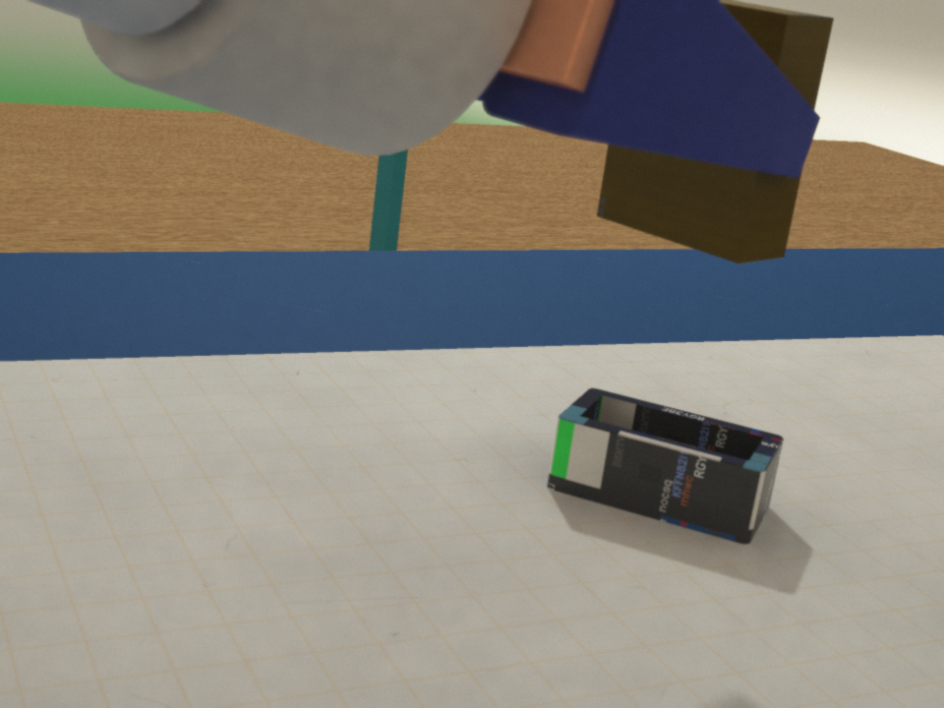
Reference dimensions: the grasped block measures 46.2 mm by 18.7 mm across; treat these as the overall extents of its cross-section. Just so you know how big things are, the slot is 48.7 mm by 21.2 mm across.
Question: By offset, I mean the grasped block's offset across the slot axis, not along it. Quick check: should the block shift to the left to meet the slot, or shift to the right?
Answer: It should shift to the right.
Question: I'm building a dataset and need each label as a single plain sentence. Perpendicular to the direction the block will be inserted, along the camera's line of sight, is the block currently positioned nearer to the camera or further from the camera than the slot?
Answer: It is positioned nearer to the camera.
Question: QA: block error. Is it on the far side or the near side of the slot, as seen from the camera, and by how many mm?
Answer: Near side, 21.8 mm
